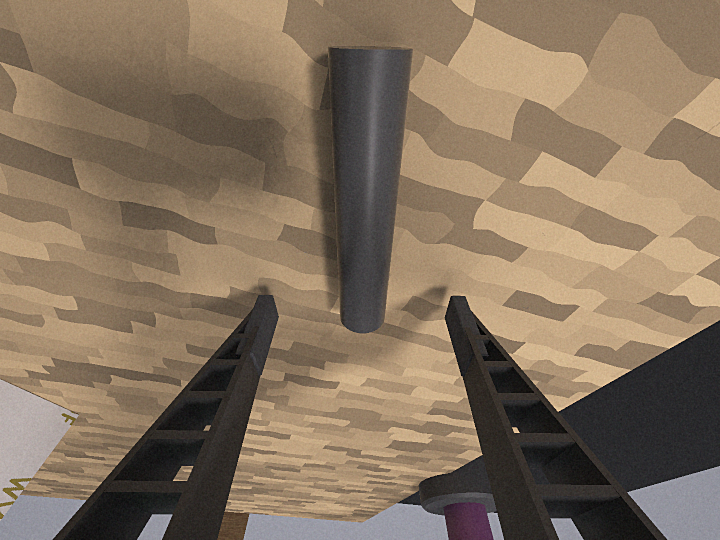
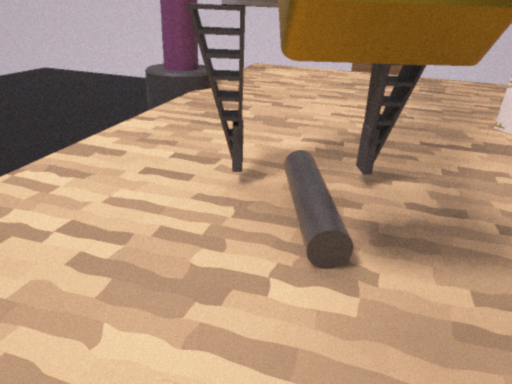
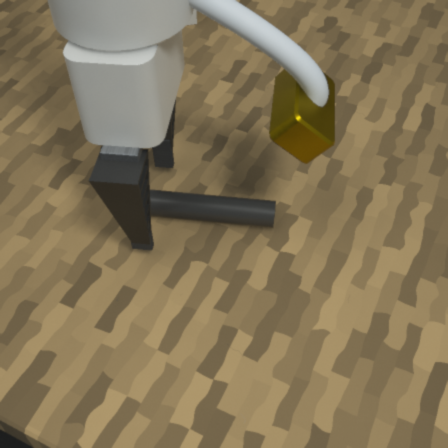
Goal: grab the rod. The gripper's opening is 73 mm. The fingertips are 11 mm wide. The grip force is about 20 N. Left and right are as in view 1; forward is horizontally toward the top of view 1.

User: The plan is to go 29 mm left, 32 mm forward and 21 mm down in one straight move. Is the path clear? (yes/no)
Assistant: no
